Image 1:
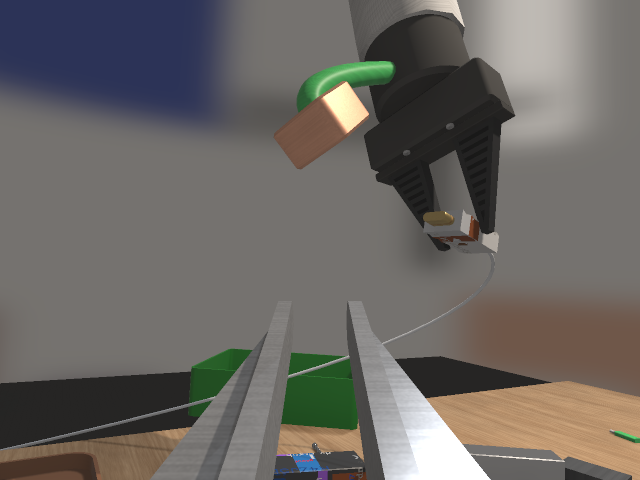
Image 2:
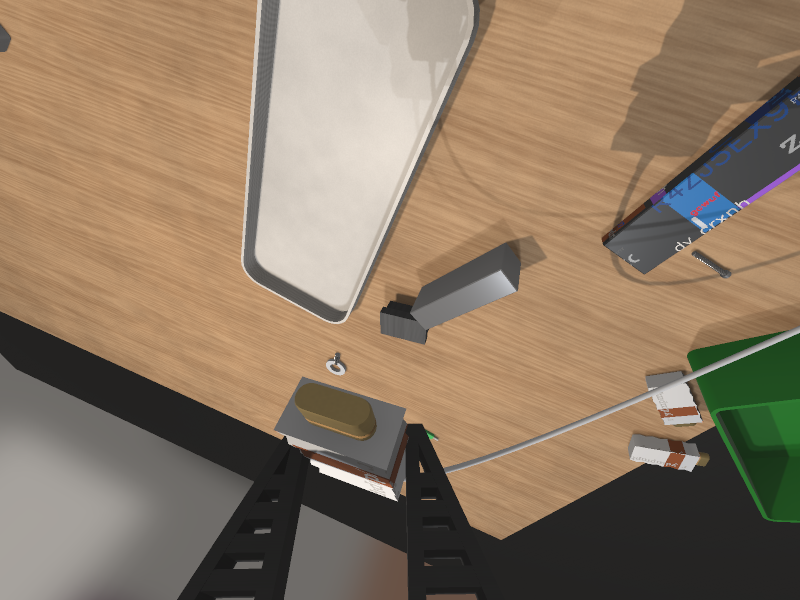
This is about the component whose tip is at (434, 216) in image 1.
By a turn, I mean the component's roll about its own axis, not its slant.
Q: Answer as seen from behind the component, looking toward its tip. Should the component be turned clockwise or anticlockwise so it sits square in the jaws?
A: clockwise
